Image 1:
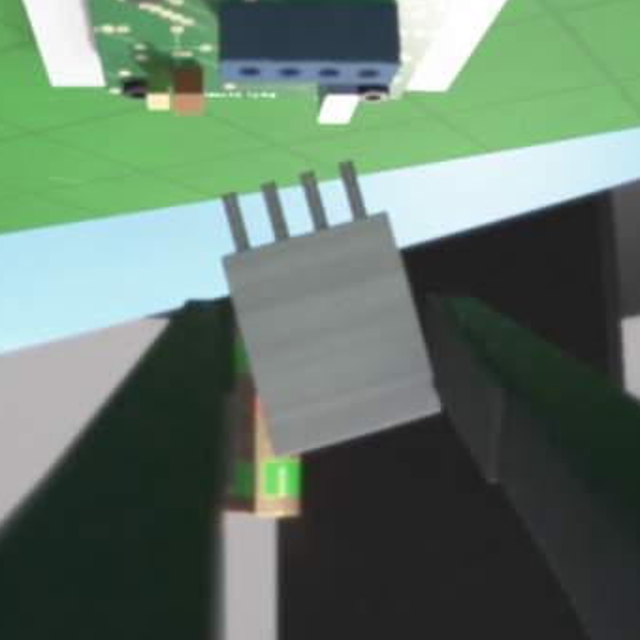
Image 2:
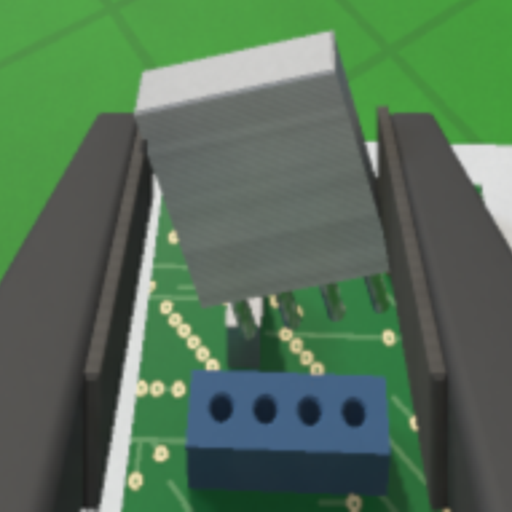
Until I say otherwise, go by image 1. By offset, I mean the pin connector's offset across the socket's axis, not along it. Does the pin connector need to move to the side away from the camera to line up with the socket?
No

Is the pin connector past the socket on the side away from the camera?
Yes

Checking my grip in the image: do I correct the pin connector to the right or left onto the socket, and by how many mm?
Right, 3 mm

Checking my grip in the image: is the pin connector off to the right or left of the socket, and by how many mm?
Left, 3 mm

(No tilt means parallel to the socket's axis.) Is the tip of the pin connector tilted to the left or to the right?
The tip is tilted to the left.

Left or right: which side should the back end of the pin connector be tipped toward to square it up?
Left

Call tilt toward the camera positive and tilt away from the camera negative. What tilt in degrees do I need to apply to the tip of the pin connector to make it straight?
-11.0°

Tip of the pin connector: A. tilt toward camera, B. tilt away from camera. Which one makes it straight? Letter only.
B

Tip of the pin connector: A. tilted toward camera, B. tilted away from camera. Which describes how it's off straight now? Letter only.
A
